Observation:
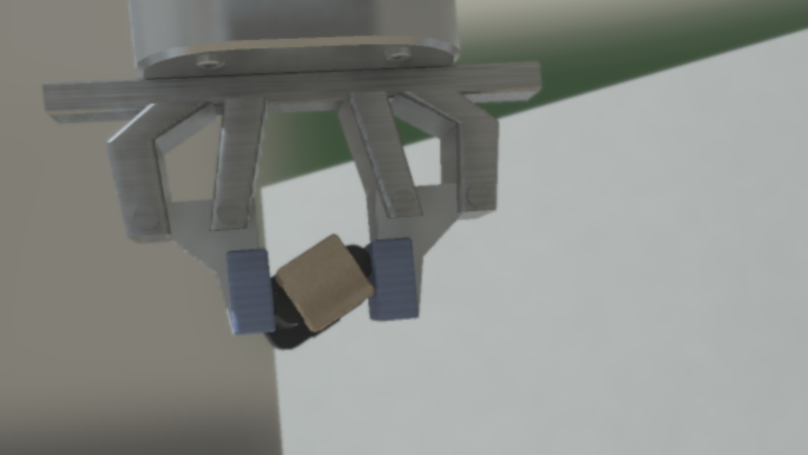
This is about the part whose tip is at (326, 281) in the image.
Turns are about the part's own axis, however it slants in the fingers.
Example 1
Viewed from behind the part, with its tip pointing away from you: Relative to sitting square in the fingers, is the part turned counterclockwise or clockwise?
Clockwise
